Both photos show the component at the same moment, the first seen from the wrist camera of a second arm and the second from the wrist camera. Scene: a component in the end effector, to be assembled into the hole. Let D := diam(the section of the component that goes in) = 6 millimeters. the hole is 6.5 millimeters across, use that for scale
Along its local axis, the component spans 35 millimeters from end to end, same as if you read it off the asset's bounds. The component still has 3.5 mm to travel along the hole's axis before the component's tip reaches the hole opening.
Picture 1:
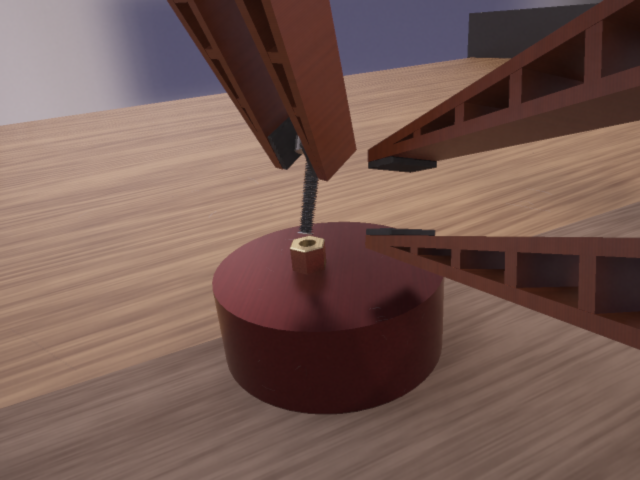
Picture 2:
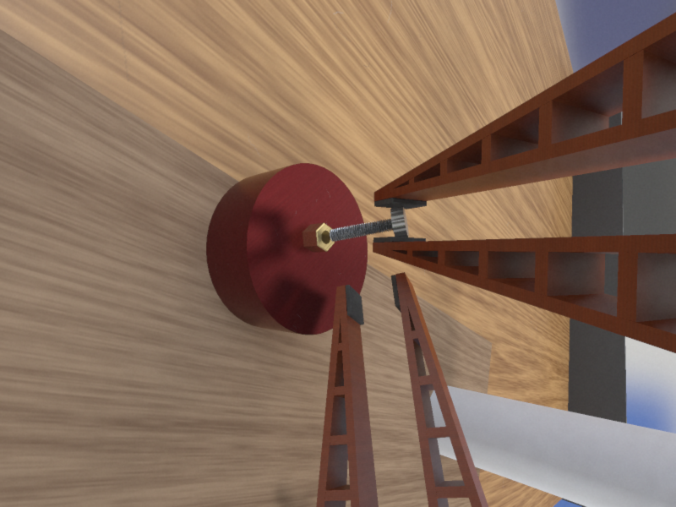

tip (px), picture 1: (305, 234)
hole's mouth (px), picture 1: (307, 243)
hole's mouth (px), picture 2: (326, 237)
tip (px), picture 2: (331, 235)
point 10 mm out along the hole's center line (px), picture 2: (342, 236)
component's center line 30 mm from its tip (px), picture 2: (395, 223)
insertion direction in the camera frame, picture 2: [-0.76, 0.03, 0.65]
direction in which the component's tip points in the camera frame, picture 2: [-0.95, 0.16, 0.26]
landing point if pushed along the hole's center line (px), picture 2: (326, 236)
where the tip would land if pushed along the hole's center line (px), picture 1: (306, 242)
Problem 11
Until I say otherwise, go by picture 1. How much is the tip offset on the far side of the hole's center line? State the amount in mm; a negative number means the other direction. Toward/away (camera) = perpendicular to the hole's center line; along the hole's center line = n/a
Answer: 0
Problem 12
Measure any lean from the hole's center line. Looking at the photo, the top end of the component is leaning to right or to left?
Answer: right
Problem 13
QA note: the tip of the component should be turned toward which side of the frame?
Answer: Right
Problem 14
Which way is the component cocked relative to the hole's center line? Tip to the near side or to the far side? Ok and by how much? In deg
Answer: near side, 23.3 deg
